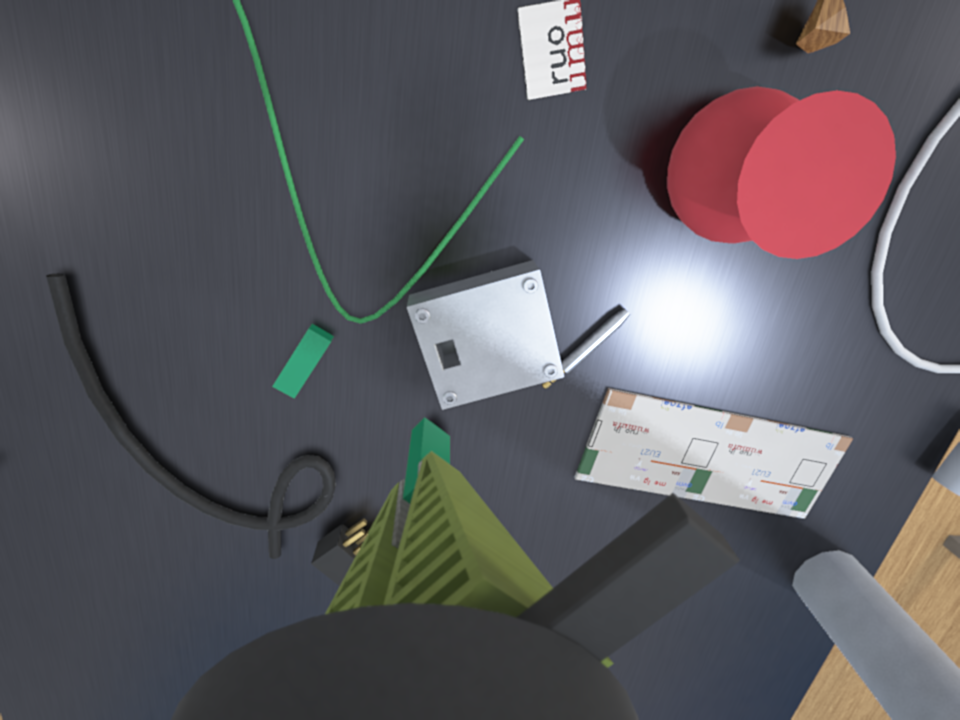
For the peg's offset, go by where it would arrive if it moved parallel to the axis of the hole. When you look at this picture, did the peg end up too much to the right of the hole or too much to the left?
left
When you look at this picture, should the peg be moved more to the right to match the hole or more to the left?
right
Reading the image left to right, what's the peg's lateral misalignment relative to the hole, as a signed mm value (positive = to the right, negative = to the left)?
-6 mm
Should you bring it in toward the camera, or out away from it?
In toward the camera
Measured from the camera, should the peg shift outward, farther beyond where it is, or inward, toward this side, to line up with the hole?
Inward
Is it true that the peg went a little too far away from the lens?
Yes
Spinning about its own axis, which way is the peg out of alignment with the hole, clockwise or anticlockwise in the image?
It's out anticlockwise.
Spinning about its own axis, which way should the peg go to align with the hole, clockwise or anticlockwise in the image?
It should go clockwise.
